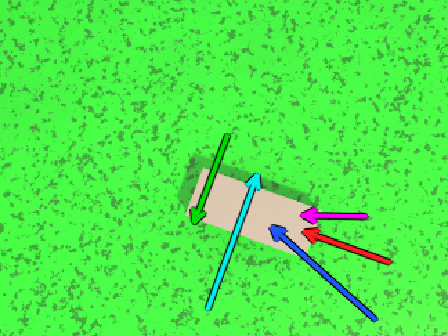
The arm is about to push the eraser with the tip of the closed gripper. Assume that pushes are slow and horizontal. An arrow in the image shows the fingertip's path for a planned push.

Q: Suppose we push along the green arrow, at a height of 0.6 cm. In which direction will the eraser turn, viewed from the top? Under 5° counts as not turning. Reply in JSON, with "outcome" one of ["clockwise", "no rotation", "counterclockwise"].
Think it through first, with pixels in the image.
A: The push goes from (227, 135) to (194, 221).
In the image, it goes mostly down.
The center of mass is at (254, 213).
The push's line passes left of the center of mass.
Pushing down, left of the center of mass, turns it counterclockwise.
Answer: {"outcome": "counterclockwise"}
